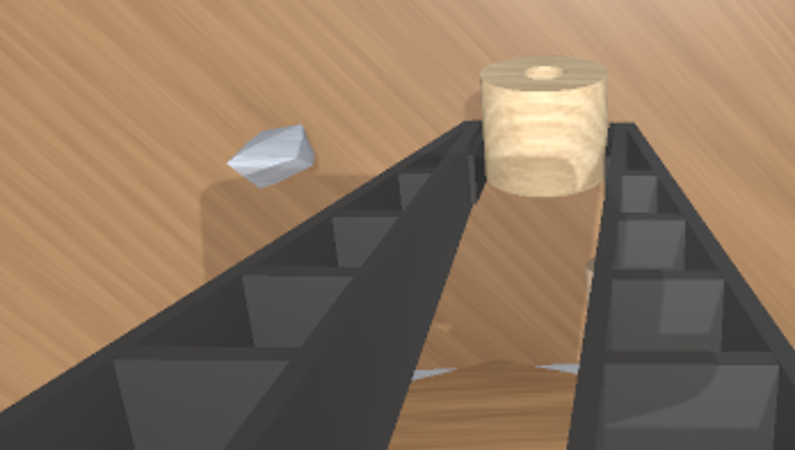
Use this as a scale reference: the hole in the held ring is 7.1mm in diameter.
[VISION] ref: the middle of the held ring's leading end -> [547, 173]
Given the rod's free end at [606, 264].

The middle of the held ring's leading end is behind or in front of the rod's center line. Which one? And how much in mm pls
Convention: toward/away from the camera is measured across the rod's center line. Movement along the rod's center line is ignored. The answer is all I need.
13.8 mm behind

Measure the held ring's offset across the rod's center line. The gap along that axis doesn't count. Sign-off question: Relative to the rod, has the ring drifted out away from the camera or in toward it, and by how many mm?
Out away from the camera, 13.8 mm

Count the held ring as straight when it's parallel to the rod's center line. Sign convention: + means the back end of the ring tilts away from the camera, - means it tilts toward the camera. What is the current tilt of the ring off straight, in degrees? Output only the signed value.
-3

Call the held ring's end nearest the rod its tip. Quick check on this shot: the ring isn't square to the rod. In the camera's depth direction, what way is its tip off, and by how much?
Away from the camera, 3°
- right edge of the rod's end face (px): [626, 263]
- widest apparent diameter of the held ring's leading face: 122 px
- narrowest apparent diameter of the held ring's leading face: 47 px
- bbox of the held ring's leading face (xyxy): [486, 151, 607, 198]
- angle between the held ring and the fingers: 90°
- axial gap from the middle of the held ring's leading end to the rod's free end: 10.8 mm
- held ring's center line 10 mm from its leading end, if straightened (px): [544, 116]
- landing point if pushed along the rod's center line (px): [550, 232]
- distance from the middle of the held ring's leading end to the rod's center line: 16.5 mm
